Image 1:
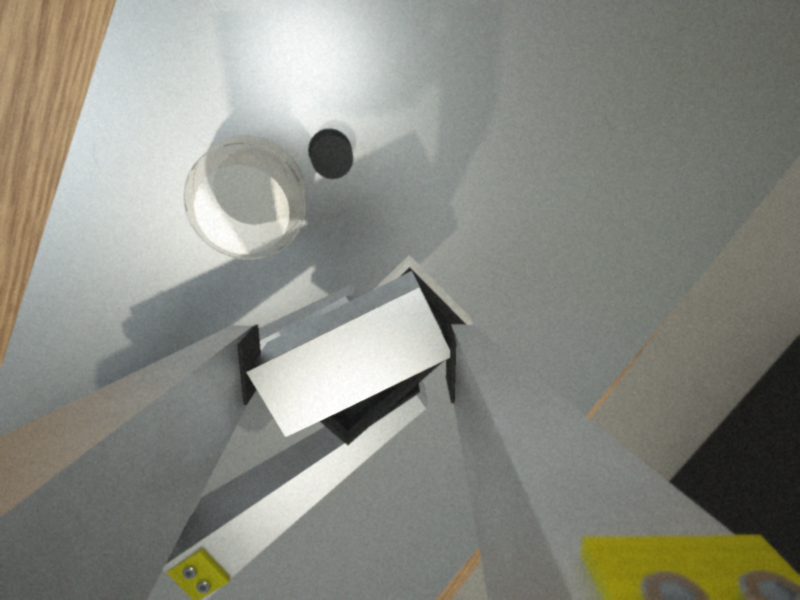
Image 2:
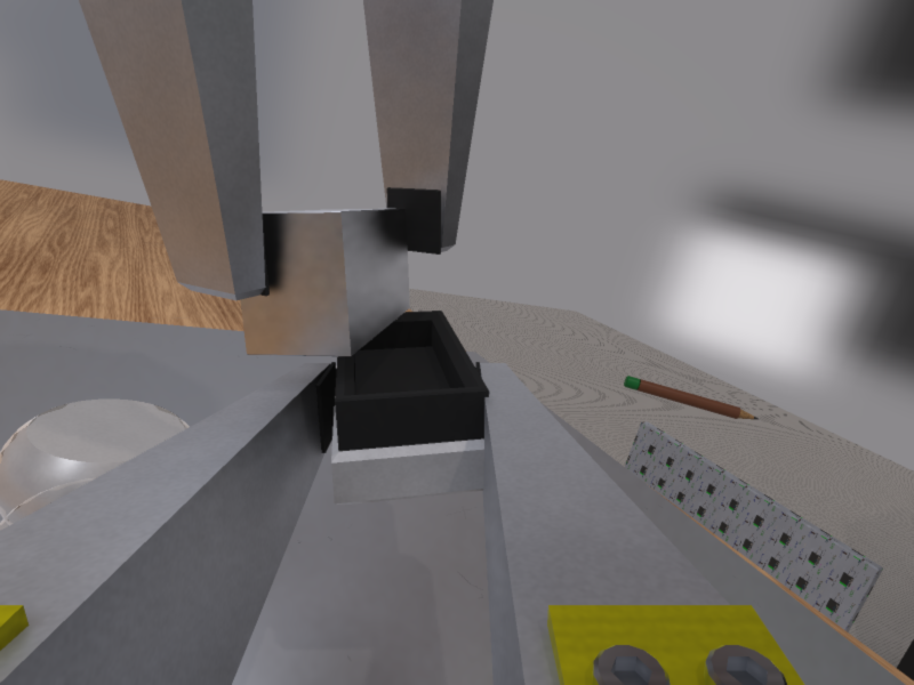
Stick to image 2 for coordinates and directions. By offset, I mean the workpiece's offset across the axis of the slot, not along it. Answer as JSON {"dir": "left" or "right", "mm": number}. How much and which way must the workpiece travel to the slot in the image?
{"dir": "right", "mm": 14.1}
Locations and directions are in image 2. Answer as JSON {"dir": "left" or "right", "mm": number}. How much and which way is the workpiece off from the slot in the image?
{"dir": "left", "mm": 14.1}
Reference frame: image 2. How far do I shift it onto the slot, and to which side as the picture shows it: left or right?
14.1 mm to the right
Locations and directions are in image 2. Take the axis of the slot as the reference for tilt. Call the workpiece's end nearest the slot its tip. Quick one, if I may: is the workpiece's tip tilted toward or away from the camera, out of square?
Toward
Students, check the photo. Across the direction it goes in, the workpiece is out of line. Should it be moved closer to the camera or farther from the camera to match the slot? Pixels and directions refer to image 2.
Closer
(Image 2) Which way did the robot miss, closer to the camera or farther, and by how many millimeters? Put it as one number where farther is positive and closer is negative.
+3.2 mm
